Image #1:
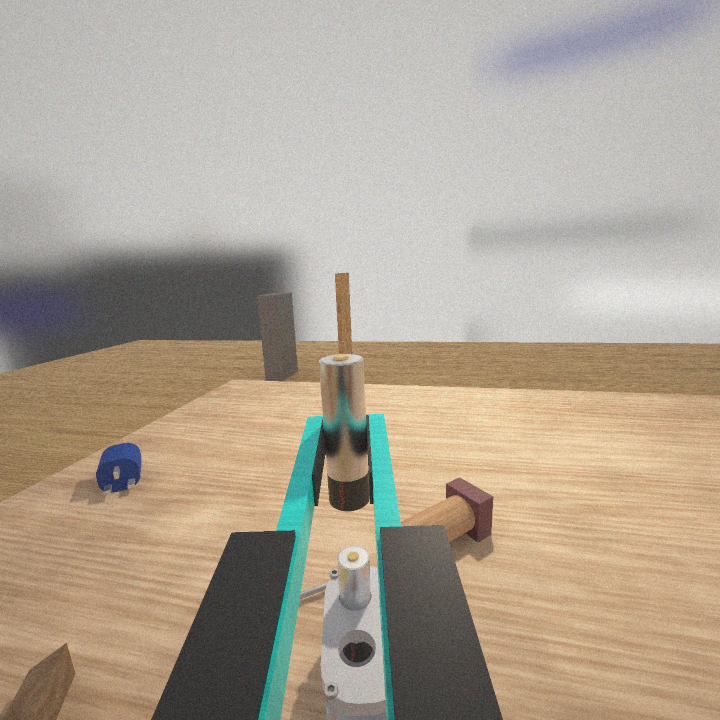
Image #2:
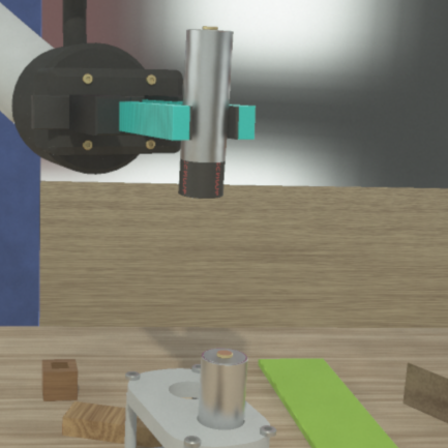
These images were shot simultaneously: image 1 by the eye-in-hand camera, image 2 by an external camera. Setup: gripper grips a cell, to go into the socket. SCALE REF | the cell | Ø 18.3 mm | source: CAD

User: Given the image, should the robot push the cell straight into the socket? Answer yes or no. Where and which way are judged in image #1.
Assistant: Yes. It's lined up and straight, so push it straight in.
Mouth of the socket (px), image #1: (357, 647)
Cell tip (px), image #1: (349, 499)
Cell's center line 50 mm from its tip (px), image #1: (343, 393)
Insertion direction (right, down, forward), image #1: [0.04, 0.97, 0.24]
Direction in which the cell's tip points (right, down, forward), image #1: [0.05, 0.97, 0.24]
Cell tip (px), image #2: (200, 194)
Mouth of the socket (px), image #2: (190, 390)
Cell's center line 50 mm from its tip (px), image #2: (207, 69)
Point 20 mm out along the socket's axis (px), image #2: (192, 346)
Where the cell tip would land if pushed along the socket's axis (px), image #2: (190, 390)
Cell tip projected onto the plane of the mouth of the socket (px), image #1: (357, 647)
